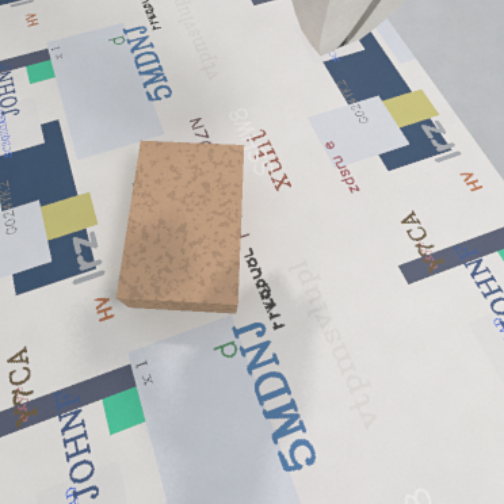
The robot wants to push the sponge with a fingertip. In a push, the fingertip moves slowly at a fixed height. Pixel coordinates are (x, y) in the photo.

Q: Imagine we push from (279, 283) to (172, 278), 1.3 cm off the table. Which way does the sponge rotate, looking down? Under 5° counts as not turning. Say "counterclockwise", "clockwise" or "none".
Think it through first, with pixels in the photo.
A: In the photo, it goes mostly left.
The center of mass is at (187, 225).
The push's line passes below the center of mass.
Pushing left, below the center of mass, turns it clockwise.
Answer: clockwise
